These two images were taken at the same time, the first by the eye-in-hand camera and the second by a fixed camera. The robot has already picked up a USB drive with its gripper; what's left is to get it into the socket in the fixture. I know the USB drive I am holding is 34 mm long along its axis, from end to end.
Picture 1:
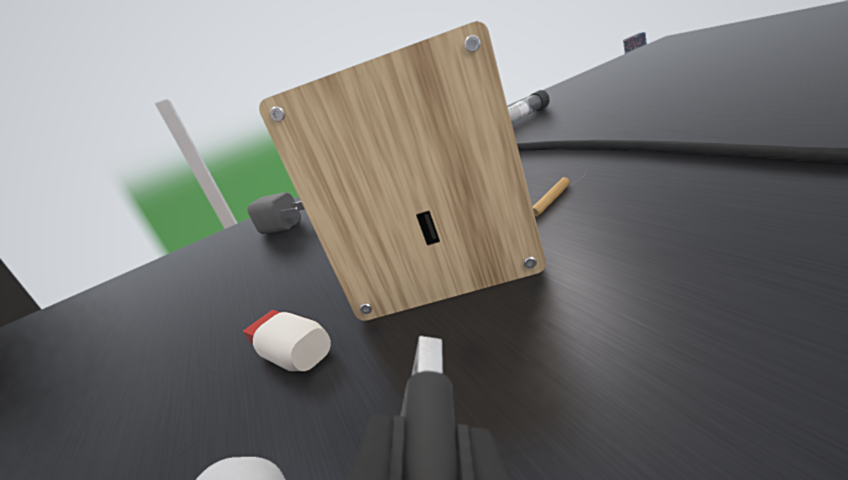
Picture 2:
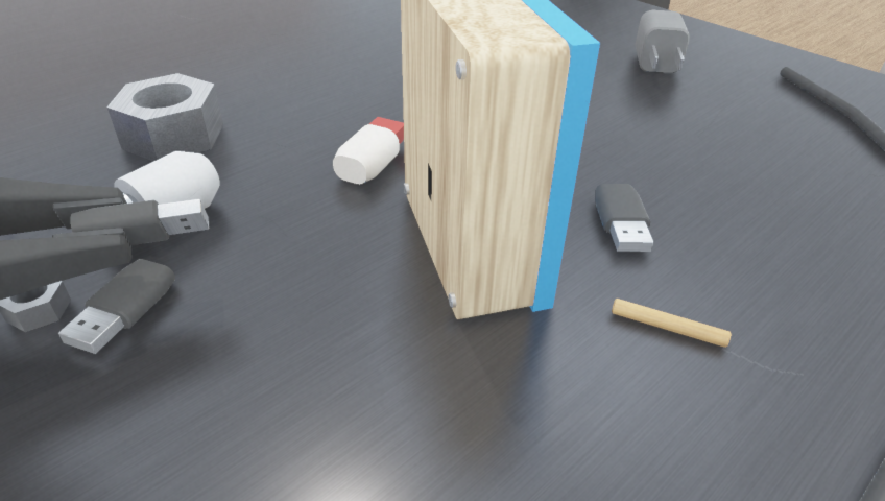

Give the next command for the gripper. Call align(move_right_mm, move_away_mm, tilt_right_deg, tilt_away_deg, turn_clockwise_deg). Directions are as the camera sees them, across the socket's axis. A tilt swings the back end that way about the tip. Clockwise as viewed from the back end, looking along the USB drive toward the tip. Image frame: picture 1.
align(0.0, 0.0, 0, 0, -28)
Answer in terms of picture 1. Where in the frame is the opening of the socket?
[428, 228]
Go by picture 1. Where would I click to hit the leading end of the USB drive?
[425, 360]
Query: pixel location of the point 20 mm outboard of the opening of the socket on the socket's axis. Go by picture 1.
[427, 253]
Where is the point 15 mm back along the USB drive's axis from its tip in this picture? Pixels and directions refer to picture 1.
[424, 419]
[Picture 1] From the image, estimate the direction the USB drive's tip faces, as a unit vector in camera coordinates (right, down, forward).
[0.02, -0.41, 0.91]
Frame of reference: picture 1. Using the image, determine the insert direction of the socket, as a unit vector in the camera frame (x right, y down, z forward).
[0.02, -0.41, 0.91]
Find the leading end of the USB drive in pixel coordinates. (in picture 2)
[204, 214]
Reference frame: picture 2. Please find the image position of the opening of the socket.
[429, 182]
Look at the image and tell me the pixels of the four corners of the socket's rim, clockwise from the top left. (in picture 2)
[427, 162], [431, 170], [431, 203], [427, 194]
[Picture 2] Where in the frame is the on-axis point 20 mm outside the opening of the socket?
[368, 191]
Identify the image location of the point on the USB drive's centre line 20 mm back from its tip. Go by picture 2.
[133, 224]
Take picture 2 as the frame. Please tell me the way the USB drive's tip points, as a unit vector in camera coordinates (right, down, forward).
[0.97, -0.16, 0.21]
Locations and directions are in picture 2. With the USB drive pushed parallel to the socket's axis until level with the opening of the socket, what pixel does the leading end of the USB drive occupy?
[429, 182]
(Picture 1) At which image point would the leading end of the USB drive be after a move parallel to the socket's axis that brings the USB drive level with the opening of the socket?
[428, 228]
